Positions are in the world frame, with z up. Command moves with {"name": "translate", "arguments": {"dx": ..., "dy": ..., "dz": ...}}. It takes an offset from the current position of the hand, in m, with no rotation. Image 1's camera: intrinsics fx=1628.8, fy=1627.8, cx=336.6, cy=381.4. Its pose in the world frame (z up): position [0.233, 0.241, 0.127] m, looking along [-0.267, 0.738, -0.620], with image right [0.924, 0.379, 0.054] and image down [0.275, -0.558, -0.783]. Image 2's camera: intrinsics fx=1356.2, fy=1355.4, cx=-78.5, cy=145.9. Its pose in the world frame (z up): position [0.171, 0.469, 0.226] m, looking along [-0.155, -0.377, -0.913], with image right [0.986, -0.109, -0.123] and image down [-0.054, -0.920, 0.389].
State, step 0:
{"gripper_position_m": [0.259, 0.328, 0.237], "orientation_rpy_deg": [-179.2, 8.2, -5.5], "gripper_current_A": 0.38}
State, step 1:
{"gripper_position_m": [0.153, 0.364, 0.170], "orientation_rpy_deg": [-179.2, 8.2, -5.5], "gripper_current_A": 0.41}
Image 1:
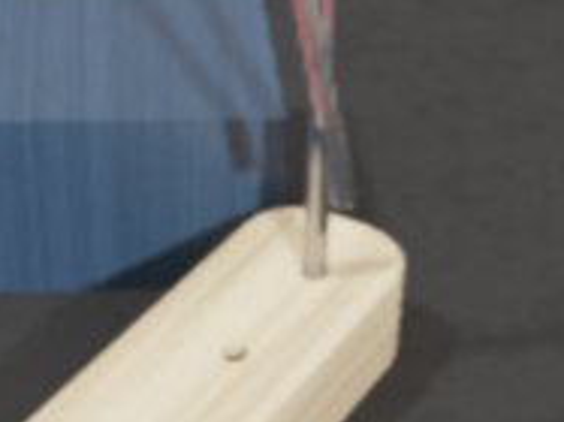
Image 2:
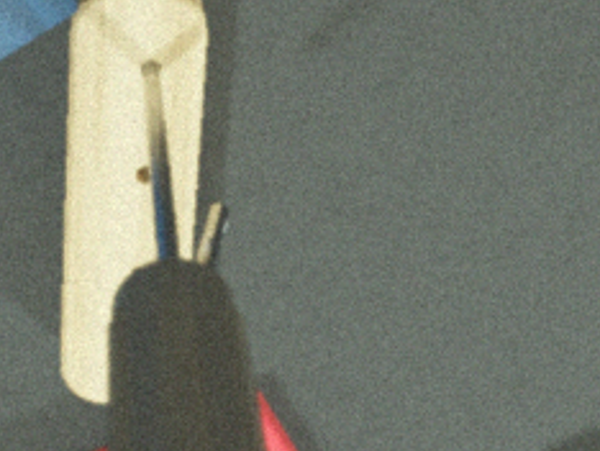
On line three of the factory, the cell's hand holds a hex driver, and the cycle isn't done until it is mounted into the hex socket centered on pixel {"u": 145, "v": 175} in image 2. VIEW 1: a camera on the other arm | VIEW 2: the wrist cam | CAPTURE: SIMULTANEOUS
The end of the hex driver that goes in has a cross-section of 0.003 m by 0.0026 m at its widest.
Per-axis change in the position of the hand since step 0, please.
[-0.106, 0.036, -0.067]
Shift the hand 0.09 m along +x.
{"name": "translate", "arguments": {"dx": 0.090, "dy": 0.000, "dz": 0.000}}
